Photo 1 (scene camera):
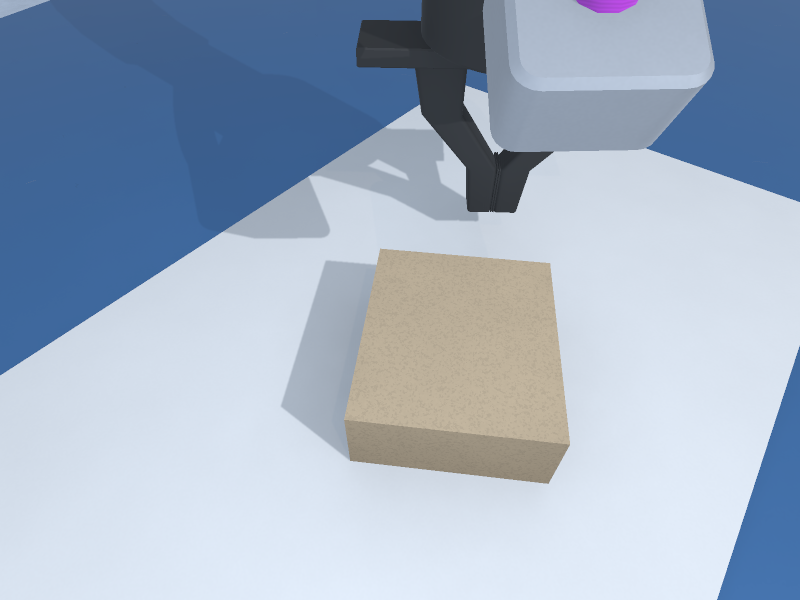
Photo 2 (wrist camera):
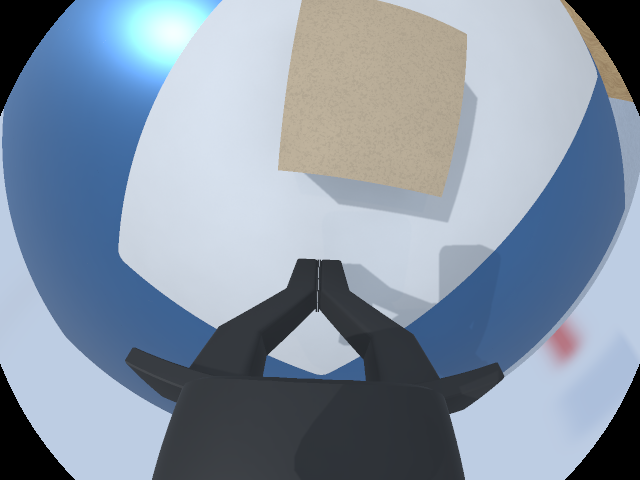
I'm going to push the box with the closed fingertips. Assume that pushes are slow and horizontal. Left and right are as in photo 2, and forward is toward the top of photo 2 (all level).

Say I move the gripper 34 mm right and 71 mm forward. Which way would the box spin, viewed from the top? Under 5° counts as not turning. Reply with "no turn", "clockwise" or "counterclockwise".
counterclockwise
